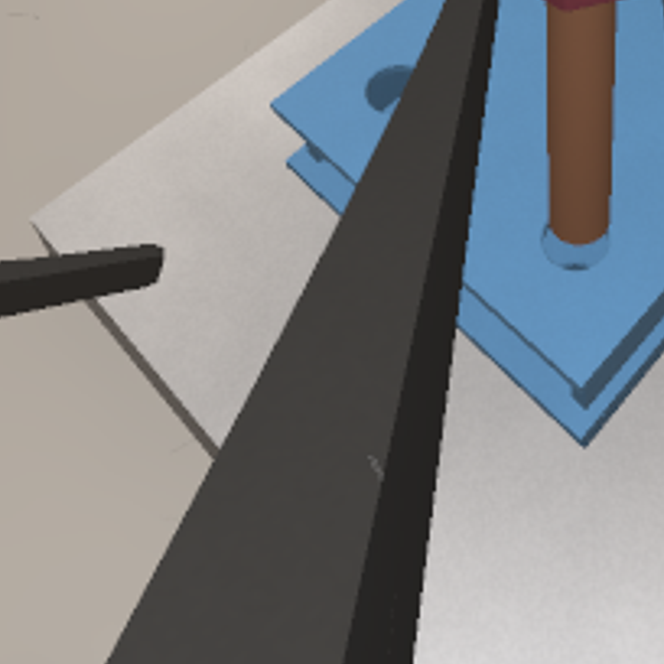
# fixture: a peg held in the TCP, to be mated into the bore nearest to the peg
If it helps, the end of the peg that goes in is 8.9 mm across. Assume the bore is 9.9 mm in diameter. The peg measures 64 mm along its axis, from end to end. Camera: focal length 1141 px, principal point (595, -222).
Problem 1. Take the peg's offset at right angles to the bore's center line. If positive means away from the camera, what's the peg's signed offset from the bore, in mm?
-3 mm
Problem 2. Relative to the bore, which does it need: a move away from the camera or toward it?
away
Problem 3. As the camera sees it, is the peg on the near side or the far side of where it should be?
the near side
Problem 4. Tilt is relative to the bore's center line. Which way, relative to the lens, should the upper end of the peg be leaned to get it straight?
Toward the lens
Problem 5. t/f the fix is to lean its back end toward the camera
true
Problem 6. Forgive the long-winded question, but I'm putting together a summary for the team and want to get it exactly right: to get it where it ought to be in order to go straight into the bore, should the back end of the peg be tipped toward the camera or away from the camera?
Toward
